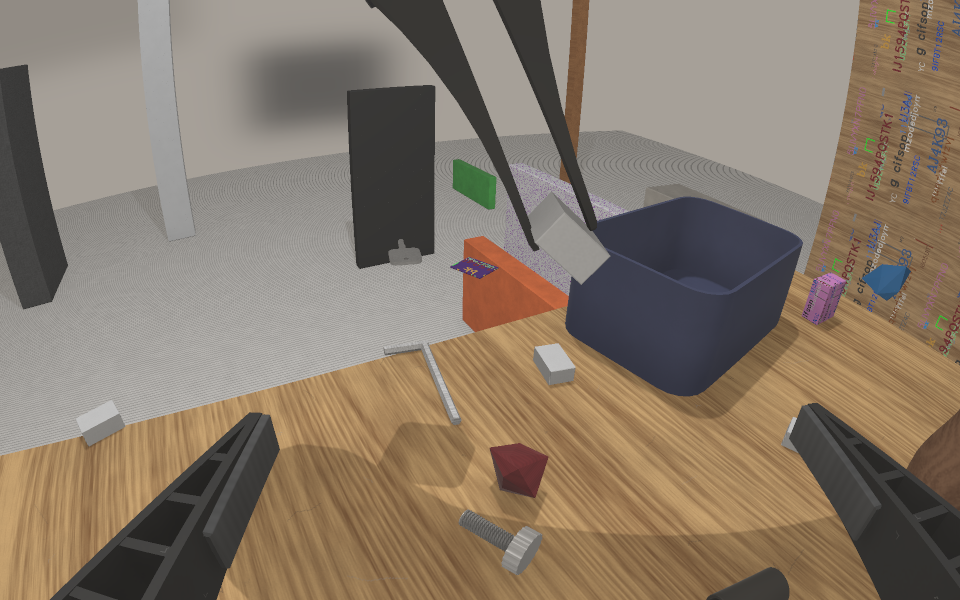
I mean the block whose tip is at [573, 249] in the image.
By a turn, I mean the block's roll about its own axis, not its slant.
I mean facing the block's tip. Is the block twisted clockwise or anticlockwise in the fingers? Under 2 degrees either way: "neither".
Anticlockwise

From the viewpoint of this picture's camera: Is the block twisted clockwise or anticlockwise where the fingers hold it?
Anticlockwise
